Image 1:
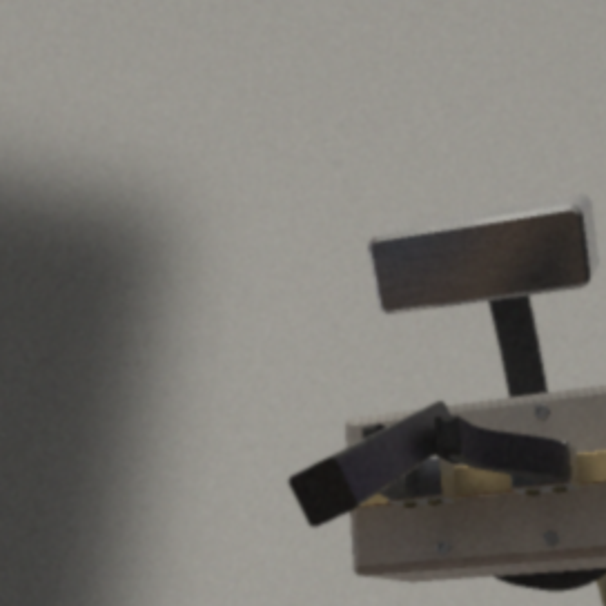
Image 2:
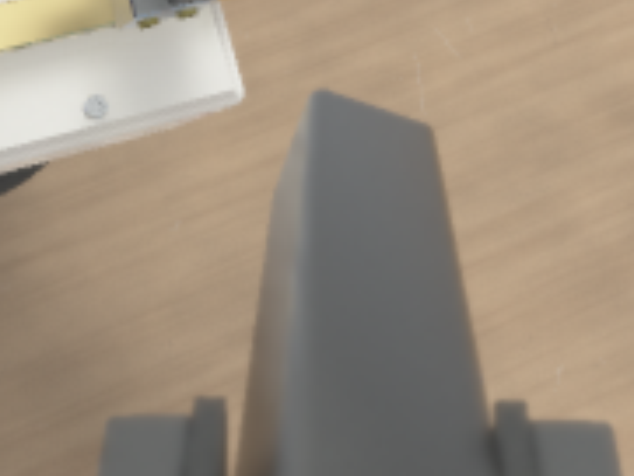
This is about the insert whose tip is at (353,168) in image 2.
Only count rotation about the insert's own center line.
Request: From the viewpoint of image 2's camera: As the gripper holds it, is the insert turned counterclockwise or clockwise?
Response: Clockwise
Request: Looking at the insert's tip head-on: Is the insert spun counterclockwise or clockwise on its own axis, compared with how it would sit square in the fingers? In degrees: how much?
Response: 18° counterclockwise
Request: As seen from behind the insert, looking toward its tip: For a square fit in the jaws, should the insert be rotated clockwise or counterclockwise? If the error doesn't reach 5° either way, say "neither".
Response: Counterclockwise
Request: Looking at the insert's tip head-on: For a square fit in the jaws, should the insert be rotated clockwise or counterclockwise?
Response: Clockwise
